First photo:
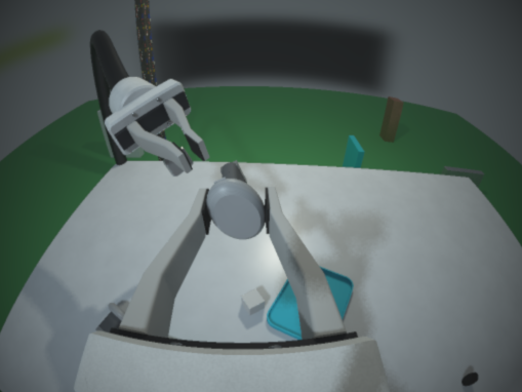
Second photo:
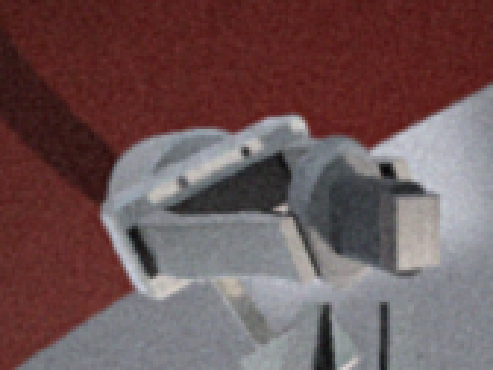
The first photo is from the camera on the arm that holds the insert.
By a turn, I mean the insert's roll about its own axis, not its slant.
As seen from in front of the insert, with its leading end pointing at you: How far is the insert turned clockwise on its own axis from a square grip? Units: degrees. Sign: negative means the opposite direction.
21
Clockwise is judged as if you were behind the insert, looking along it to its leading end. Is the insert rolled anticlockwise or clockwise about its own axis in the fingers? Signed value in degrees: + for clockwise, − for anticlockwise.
-21
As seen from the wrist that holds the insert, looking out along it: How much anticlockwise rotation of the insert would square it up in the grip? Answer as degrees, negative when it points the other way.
-21
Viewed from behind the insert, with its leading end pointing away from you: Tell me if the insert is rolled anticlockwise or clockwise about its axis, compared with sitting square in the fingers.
Anticlockwise
